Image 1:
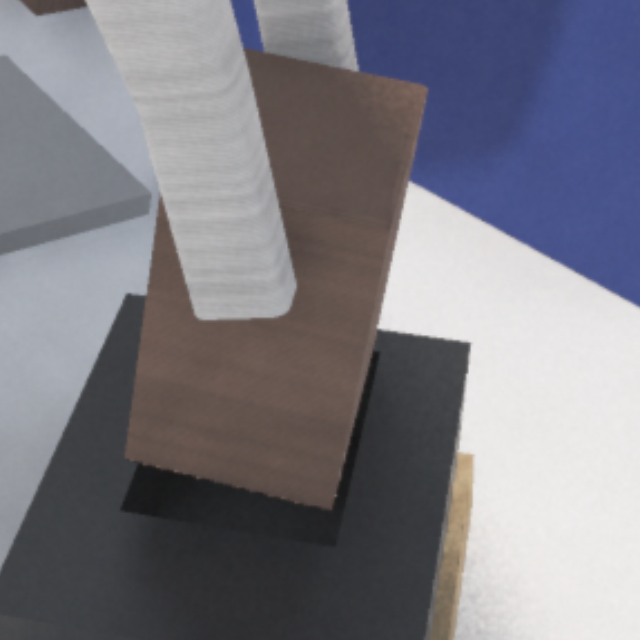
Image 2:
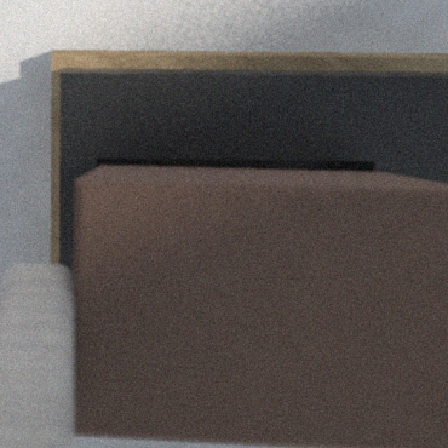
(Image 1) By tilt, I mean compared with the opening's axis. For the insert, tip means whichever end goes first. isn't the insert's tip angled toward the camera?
yes
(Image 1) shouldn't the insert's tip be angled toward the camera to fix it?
no
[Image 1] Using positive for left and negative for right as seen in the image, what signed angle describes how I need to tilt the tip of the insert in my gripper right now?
-6°
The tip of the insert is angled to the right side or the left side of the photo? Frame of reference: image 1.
It is angled to the left side.
